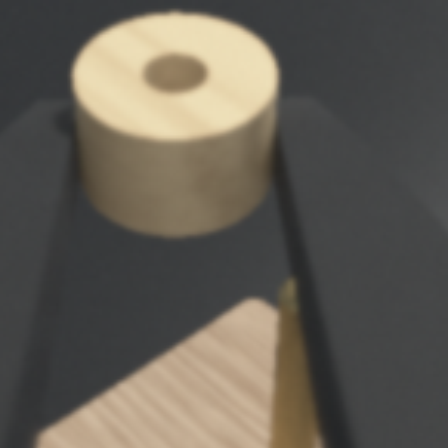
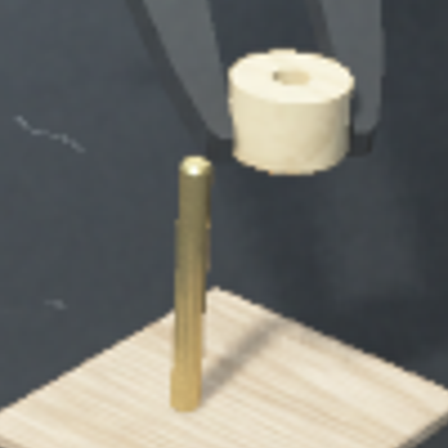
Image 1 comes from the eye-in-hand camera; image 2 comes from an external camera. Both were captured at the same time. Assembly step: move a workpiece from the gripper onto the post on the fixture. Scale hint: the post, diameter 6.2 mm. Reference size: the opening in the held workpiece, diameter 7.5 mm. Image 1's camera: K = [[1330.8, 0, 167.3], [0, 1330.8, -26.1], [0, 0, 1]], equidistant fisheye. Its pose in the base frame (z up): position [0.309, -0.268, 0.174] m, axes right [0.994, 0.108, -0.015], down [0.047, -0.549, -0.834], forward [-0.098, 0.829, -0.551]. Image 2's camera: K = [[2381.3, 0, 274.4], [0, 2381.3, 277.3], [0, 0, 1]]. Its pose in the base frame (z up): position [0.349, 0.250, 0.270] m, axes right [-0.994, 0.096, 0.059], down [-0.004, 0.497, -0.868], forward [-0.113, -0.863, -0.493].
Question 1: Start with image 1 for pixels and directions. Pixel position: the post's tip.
[306, 289]
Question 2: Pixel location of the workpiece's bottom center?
[176, 170]
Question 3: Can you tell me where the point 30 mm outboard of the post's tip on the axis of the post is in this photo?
[321, 86]
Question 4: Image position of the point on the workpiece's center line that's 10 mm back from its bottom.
[175, 104]
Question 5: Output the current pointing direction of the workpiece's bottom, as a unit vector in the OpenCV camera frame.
[0.01, 0.83, 0.55]
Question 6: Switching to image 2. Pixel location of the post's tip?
[196, 162]
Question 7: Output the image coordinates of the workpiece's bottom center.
[286, 147]
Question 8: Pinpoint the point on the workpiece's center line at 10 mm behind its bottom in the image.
[289, 99]
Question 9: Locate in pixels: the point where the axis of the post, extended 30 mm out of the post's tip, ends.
[203, 20]
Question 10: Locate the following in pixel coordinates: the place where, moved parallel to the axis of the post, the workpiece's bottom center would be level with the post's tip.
[283, 187]
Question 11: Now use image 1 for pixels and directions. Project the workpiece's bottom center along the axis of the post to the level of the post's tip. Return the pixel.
[177, 222]
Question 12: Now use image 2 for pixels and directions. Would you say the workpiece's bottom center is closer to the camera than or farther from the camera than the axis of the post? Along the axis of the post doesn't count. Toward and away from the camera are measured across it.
Closer
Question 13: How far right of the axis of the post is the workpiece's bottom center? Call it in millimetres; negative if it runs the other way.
17
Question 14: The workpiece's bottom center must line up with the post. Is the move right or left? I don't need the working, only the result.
Left
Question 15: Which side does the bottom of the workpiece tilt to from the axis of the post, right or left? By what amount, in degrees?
0.0°
